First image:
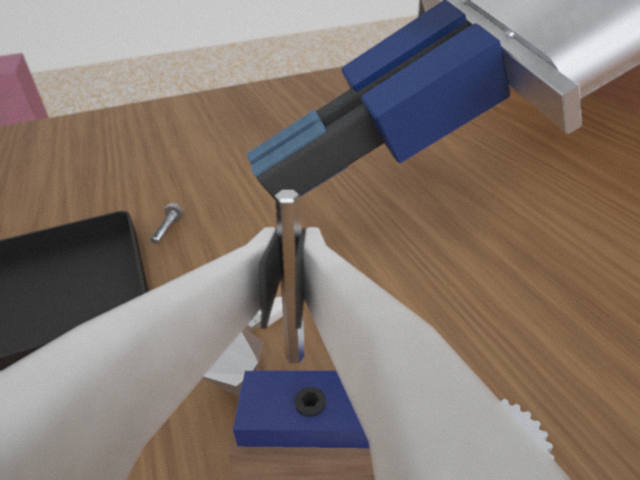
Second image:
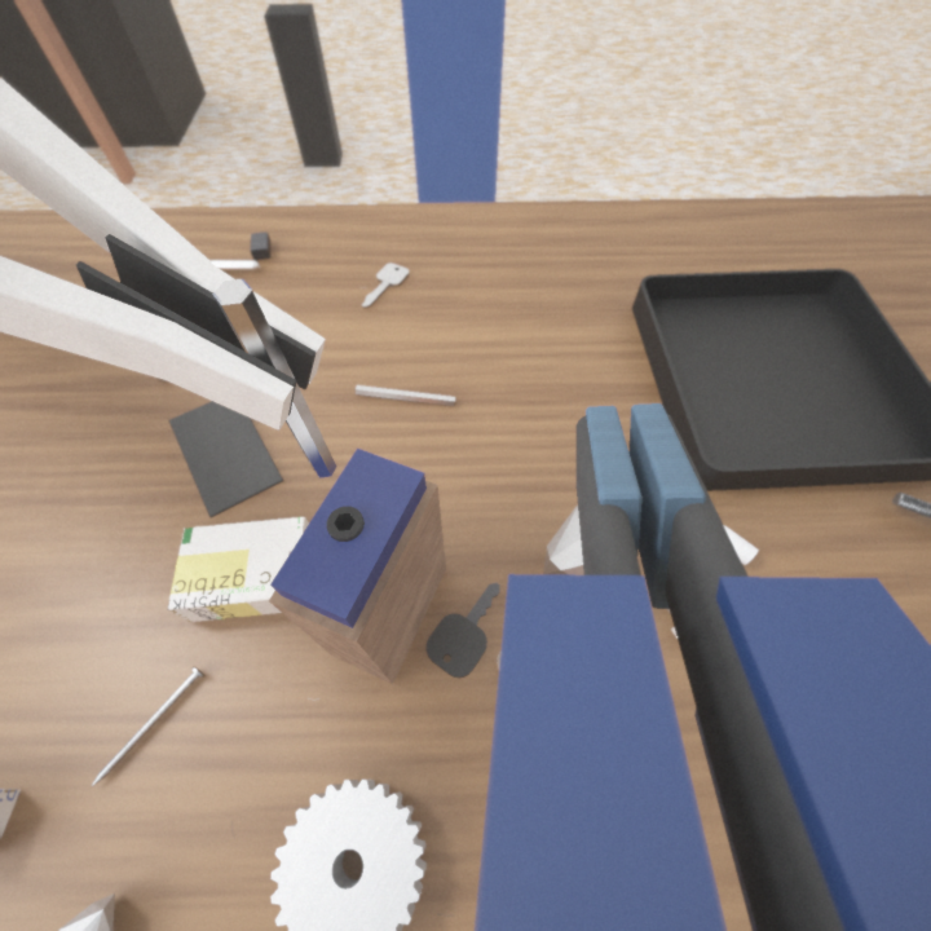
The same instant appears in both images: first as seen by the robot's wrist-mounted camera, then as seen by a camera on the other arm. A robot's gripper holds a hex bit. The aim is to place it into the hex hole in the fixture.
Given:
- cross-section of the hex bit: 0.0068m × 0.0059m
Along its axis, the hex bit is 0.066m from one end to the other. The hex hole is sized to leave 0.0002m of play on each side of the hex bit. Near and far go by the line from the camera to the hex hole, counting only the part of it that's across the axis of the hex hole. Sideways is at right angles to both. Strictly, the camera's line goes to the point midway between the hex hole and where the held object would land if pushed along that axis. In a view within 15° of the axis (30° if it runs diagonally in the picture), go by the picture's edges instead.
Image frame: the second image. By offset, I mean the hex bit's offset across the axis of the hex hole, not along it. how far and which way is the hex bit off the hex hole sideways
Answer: 1.7 mm right
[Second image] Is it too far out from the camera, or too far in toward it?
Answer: Too far out from the camera, 3.8 mm.
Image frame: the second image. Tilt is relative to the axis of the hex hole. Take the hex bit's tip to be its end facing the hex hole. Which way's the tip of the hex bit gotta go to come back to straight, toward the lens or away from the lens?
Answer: Toward
